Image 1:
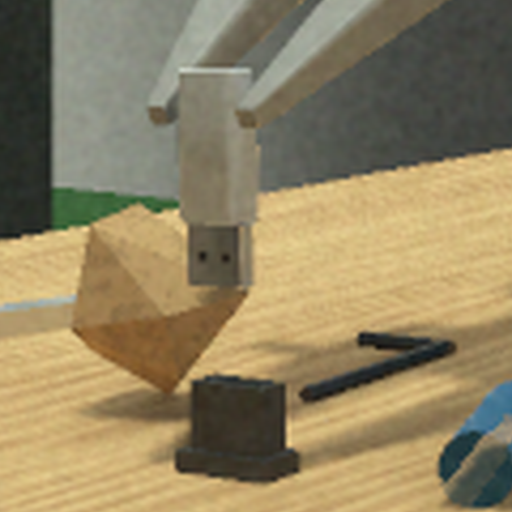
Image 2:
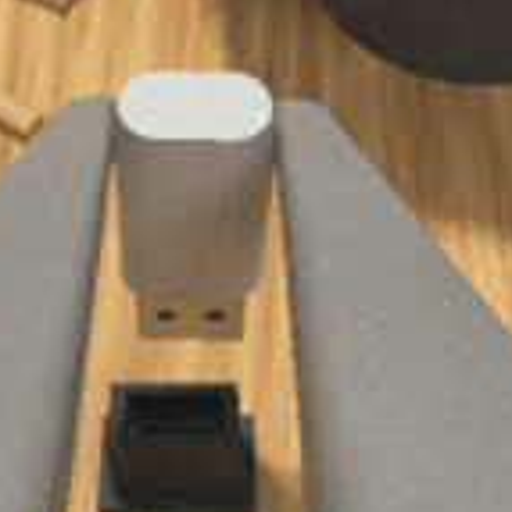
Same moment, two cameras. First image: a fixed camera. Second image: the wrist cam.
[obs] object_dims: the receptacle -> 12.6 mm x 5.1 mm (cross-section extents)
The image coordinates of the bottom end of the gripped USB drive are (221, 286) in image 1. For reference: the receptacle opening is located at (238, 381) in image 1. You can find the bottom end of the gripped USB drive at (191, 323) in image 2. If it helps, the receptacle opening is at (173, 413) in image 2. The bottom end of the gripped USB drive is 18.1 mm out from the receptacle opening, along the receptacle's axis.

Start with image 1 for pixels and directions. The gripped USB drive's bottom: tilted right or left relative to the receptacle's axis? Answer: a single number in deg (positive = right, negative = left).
2
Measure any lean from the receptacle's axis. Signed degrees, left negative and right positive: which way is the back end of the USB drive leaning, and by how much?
-2°
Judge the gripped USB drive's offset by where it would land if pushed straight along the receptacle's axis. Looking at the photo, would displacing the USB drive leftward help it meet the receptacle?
No
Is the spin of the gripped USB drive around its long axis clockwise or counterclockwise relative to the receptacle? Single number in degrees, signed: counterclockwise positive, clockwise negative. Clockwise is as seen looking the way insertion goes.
0
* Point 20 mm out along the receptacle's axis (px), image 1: (239, 276)
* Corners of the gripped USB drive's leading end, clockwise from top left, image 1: (187, 286), (201, 283), (254, 286), (241, 289)
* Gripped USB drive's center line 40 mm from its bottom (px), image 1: (215, 72)
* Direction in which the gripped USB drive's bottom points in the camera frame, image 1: [0.02, 1.00, 0.08]
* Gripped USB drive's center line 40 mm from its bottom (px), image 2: (195, 106)
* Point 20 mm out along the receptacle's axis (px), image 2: (166, 331)
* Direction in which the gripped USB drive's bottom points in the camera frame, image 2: [-0.02, 0.71, 0.71]
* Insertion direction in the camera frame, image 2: [0.02, 0.71, 0.71]
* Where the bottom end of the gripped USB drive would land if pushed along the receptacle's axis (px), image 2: (195, 398)
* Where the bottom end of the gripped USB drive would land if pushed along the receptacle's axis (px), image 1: (220, 381)
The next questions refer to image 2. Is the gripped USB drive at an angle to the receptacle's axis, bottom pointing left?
Yes
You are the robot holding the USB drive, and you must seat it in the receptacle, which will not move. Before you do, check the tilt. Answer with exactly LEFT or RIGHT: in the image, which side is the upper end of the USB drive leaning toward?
RIGHT
